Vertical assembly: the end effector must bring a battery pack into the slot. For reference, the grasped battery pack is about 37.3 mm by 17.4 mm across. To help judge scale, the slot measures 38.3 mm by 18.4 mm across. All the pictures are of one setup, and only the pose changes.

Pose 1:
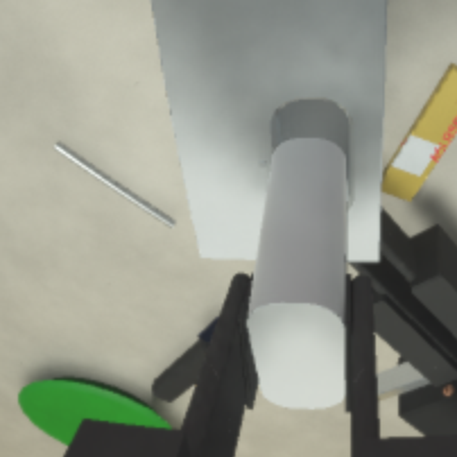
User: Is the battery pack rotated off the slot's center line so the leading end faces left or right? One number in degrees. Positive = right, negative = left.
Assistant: 0
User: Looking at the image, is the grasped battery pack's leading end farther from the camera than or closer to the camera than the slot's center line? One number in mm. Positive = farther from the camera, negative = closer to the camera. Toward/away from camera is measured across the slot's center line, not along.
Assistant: 0.0
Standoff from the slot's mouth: 13.5 mm

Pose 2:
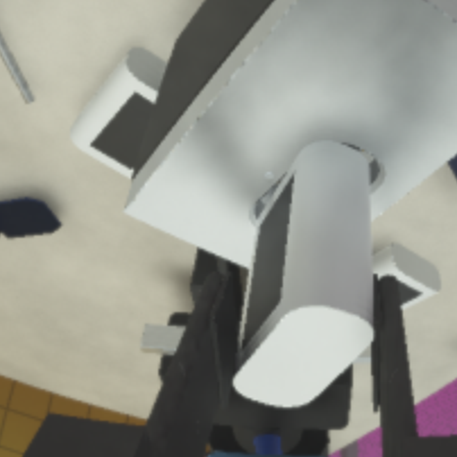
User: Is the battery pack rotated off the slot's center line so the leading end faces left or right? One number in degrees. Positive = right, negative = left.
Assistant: 1
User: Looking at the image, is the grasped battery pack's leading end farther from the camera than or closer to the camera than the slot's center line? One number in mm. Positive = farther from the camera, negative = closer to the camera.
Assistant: -2.1
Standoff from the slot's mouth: 2.4 mm

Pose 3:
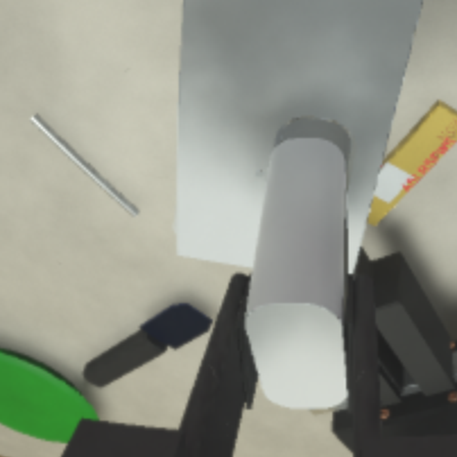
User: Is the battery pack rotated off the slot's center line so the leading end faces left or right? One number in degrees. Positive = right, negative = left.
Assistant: -1
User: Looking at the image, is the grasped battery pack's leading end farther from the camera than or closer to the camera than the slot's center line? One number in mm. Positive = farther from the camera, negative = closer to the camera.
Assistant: -5.8
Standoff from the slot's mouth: 13.7 mm
